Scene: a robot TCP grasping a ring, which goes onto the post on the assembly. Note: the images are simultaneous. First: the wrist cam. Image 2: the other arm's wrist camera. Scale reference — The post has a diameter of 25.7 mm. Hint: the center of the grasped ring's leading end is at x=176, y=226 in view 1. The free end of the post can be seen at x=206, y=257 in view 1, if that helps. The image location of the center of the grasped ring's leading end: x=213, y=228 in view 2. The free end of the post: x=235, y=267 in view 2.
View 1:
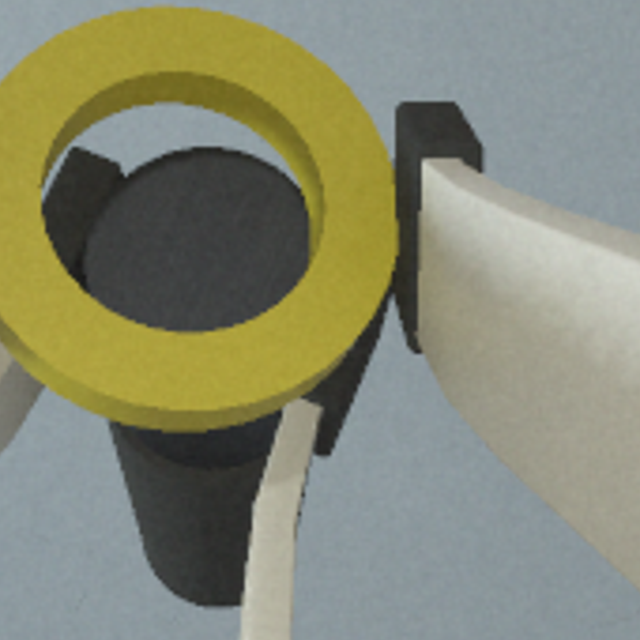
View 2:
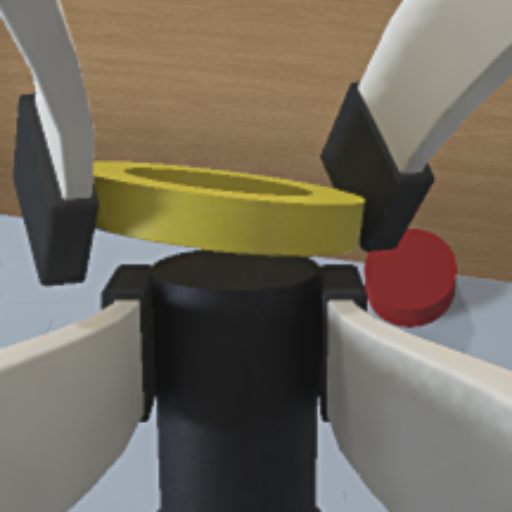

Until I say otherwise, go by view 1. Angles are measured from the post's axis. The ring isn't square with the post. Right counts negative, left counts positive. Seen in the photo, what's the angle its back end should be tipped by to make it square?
9°
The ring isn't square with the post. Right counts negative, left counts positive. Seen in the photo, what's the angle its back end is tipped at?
-9°
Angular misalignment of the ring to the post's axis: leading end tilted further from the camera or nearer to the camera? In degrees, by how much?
Nearer, 2°
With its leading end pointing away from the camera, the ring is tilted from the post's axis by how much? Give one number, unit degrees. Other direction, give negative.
-2
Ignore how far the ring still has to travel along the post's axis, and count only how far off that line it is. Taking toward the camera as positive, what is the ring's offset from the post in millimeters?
-1.4 mm
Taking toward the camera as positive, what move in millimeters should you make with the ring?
1.4 mm
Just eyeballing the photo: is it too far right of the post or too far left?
It's too far left.
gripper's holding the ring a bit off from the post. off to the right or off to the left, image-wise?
to the left
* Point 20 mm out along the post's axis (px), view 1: x=203, y=184
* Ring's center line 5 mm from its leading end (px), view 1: x=181, y=206
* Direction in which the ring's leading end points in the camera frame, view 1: [-0.15, 0.40, 0.91]
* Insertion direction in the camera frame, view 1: [0.00, 0.36, 0.93]
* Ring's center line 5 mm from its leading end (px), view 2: x=217, y=195
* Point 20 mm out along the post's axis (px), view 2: x=234, y=134
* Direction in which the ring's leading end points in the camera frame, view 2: [-0.12, 0.96, 0.23]
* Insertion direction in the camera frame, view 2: [0.00, 0.94, 0.33]
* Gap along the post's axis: 6.0 mm
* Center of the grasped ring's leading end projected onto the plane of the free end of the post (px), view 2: x=214, y=267
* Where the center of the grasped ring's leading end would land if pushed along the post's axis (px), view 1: x=177, y=246
